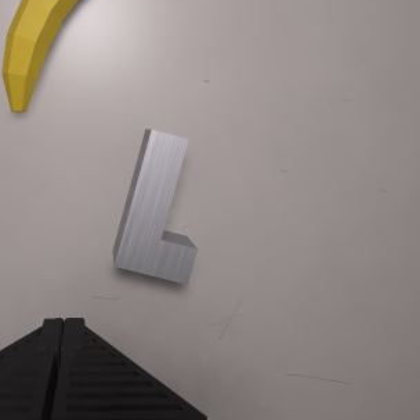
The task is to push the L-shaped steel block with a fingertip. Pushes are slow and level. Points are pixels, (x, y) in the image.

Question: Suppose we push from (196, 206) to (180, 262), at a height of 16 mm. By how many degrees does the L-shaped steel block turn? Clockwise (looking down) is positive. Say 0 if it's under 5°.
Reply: 21

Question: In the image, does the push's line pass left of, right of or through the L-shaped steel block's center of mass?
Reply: Right of it

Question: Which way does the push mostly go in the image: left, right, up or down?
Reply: down
